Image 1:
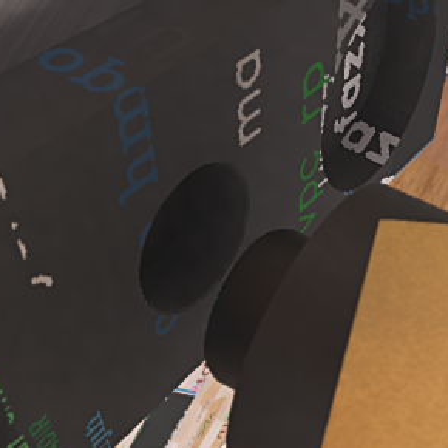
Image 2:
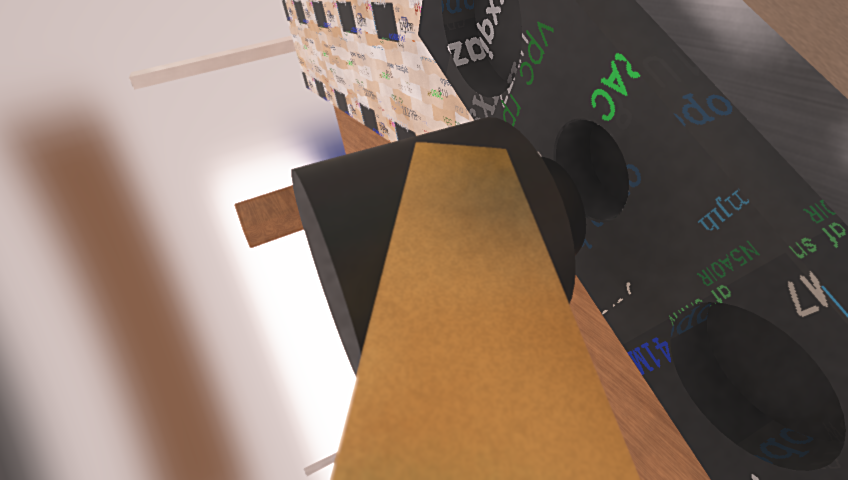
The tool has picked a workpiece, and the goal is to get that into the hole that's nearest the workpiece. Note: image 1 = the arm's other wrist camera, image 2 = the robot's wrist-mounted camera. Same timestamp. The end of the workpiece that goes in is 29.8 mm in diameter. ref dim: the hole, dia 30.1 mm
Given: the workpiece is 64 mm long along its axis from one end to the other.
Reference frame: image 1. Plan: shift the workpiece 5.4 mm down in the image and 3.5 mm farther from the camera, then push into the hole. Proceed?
No. That move goes the wrong way. Swing the workpiece's rear end 2 degrees down in the image, pivoting on its tip. Move the workpiece 5.4 mm up in the image and 3.5 mm farther from the camera. Then slide it straight in.
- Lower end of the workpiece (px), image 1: (252, 304)
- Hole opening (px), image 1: (198, 240)
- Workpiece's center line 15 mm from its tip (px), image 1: (326, 340)
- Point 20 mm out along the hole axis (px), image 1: (286, 287)
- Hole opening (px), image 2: (587, 171)
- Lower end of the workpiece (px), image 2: (552, 208)
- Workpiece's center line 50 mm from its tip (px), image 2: (381, 265)
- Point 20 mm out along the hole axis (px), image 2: (531, 193)
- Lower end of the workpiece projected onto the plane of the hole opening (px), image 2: (601, 188)
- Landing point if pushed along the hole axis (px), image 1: (175, 261)
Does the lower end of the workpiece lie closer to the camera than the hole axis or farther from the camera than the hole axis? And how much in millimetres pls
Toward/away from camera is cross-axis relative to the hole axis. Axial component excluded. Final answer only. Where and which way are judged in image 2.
Closer, 2.8 mm
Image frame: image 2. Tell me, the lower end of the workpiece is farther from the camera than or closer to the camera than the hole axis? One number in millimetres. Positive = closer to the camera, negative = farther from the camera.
2.8
